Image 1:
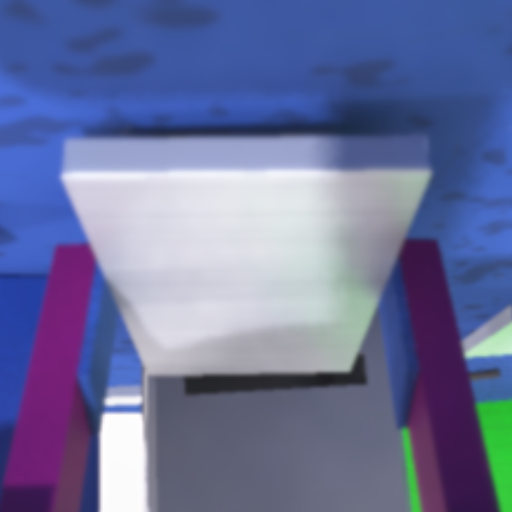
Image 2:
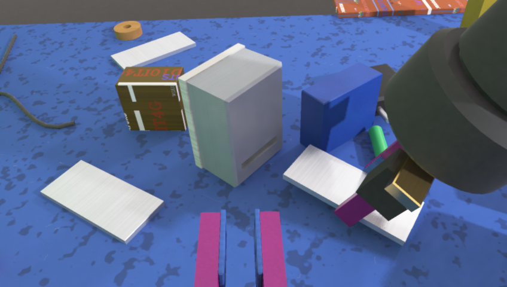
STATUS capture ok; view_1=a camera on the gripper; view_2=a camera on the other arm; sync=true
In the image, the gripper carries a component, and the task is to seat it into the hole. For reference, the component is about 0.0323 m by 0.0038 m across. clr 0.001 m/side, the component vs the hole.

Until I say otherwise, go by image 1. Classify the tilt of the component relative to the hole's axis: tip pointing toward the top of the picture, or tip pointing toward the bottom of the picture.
down
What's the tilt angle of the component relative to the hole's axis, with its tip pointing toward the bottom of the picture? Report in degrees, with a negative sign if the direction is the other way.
7.1
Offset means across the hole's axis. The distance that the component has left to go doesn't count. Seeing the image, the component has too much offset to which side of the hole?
The left
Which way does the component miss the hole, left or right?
left
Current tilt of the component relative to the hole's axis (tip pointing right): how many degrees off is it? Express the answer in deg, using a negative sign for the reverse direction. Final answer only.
6.5
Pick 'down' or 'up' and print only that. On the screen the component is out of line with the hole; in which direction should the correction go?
up
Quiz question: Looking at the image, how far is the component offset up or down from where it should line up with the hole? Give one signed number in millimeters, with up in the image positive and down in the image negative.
-0.6 mm
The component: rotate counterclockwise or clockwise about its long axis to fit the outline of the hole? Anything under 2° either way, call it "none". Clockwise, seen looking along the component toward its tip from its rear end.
counterclockwise
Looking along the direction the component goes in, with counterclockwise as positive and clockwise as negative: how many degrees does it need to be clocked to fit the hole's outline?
3.1°
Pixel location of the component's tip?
(249, 361)
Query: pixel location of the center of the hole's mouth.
(276, 373)
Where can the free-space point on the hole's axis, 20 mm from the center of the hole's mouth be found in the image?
(293, 360)
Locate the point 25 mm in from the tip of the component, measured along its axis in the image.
(248, 316)
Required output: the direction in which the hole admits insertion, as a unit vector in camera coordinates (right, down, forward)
[-0.14, 0.40, 0.91]
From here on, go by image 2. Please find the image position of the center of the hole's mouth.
(260, 152)
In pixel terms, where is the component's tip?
(296, 160)
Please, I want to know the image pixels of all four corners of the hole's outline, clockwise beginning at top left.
(241, 164), (277, 134), (277, 141), (242, 170)
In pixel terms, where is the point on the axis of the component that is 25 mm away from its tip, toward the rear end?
(333, 180)
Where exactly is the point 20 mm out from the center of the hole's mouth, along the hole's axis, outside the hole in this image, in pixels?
(285, 166)
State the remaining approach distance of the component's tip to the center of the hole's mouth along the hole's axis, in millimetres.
22.3 mm
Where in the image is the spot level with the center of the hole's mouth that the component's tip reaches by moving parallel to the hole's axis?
(268, 145)
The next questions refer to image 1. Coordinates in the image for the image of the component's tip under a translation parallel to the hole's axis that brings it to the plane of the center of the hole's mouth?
(235, 376)
